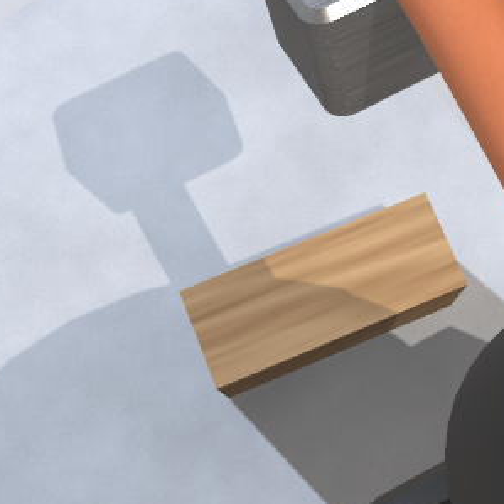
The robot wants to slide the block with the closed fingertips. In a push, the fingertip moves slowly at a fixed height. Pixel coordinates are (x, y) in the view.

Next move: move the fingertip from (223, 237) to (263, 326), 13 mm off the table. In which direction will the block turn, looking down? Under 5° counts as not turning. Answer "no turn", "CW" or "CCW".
CCW
